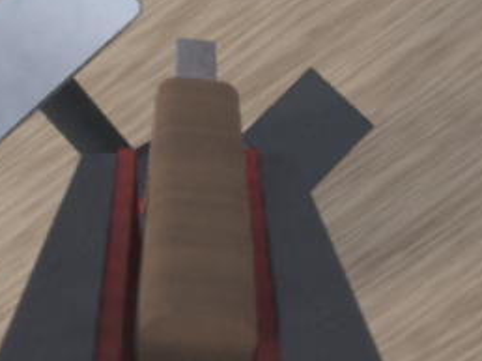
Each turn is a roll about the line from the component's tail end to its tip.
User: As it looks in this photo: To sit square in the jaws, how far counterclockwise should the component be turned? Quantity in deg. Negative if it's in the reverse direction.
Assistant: 7

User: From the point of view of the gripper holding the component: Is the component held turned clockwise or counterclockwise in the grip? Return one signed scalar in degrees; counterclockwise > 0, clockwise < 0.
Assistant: -7

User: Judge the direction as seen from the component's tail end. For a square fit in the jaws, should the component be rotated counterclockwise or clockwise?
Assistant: Counterclockwise

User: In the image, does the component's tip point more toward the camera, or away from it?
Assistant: Away

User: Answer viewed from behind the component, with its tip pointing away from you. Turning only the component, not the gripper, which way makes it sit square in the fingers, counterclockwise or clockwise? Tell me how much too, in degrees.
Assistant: 7° counterclockwise
